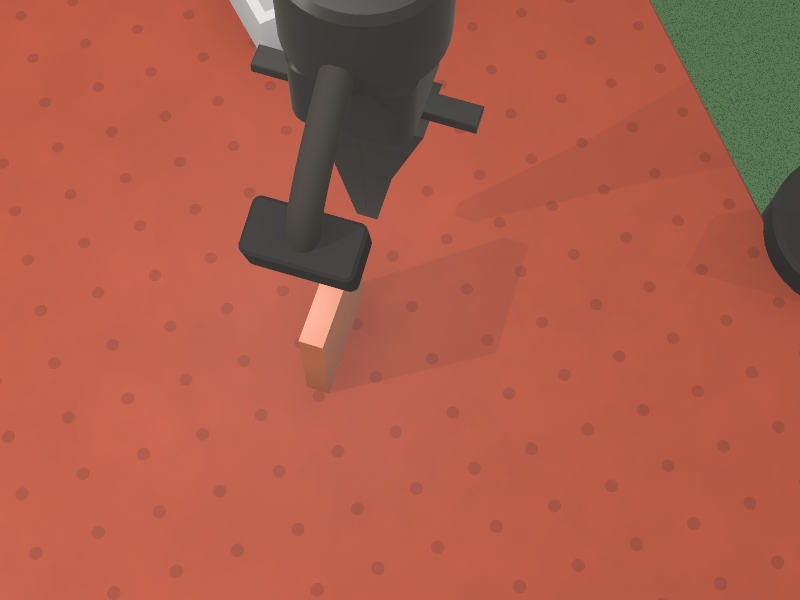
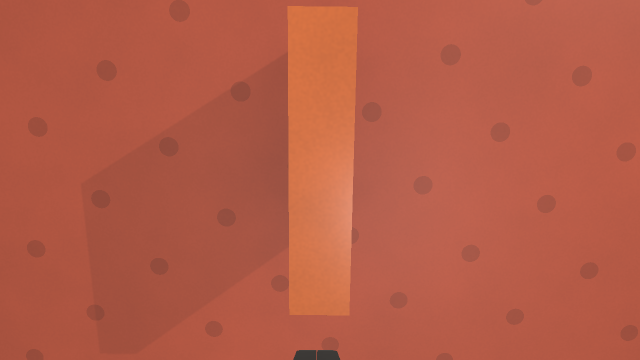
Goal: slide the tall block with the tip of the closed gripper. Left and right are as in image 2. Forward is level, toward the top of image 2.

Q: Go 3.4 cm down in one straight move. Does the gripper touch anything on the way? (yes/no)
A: no
